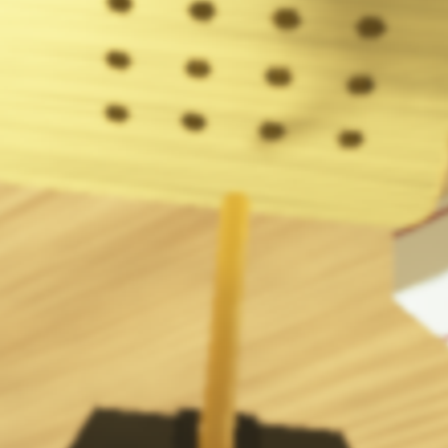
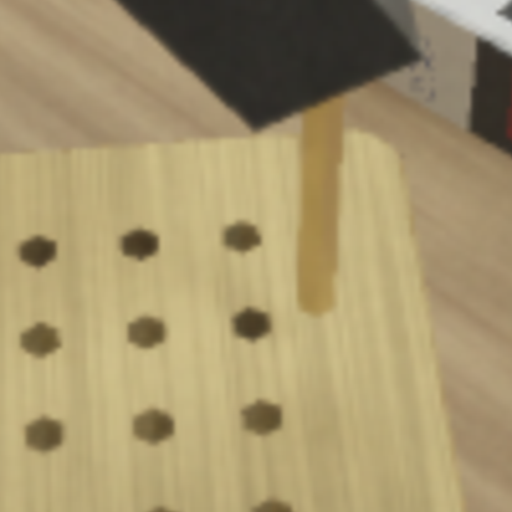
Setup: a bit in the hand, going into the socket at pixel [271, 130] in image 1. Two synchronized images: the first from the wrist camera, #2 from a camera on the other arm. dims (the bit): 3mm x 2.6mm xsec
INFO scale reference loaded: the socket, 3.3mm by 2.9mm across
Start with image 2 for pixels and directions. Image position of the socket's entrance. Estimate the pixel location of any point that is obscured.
(251, 324)
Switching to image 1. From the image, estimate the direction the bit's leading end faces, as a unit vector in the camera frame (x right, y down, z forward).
[0.14, -0.68, 0.72]
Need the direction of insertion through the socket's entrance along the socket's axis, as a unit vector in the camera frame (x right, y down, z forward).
[0.15, -0.68, 0.72]
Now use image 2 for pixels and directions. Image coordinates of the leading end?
(315, 302)
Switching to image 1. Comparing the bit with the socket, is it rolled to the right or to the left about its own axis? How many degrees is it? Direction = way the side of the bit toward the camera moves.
Can't tell exactly from this view: somewhere between 23 degrees left and 11 degrees right. A closer look or another angle would help.
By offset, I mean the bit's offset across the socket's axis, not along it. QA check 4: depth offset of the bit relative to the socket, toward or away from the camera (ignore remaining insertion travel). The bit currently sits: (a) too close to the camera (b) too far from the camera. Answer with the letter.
b
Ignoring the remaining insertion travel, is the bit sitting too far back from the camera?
Yes.
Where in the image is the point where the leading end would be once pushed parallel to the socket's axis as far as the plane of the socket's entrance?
(240, 155)
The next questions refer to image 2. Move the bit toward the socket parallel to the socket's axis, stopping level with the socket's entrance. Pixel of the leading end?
(313, 352)
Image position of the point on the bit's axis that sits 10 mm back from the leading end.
(318, 213)
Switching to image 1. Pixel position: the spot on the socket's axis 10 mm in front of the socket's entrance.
(265, 200)
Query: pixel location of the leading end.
(236, 198)
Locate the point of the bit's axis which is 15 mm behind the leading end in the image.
(226, 311)
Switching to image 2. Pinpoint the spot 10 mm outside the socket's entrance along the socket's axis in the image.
(251, 241)
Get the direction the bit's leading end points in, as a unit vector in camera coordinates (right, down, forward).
[-0.01, 0.71, 0.70]
